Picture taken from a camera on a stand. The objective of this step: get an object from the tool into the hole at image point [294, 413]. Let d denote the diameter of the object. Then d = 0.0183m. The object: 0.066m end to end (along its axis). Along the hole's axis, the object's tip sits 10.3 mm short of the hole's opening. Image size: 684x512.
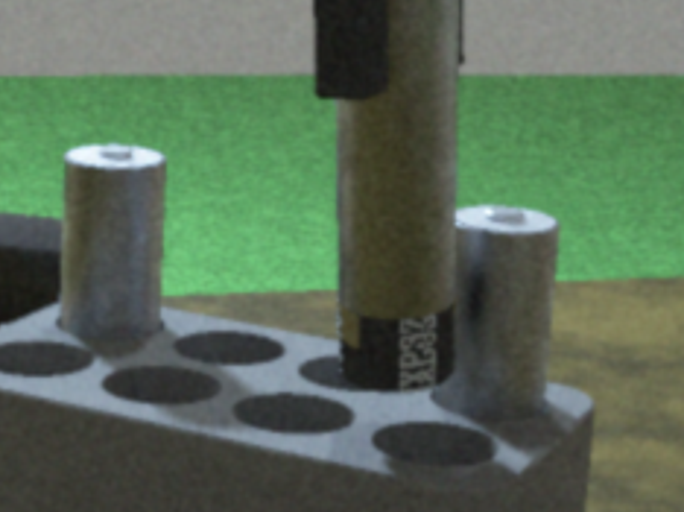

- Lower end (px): [396, 368]
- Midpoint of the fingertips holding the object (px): [393, 80]
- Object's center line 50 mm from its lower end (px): [396, 67]
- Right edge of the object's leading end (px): [454, 369]
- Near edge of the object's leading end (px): [396, 395]
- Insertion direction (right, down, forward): [-0.05, 0.97, 0.25]
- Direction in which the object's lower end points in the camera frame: [0.02, 0.92, 0.39]
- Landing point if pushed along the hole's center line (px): [392, 430]
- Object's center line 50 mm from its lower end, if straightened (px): [418, 55]
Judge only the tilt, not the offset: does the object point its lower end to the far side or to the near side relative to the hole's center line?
Far side
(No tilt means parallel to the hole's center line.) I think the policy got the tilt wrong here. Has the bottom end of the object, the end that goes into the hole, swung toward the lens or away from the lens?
away
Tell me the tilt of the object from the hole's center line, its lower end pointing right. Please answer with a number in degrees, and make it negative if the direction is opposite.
4
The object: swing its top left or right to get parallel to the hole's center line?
Right
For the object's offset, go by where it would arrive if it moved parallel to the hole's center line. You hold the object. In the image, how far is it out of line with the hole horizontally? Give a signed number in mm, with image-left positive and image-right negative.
-15.9 mm
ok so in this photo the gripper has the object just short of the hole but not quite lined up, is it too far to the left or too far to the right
too far to the right
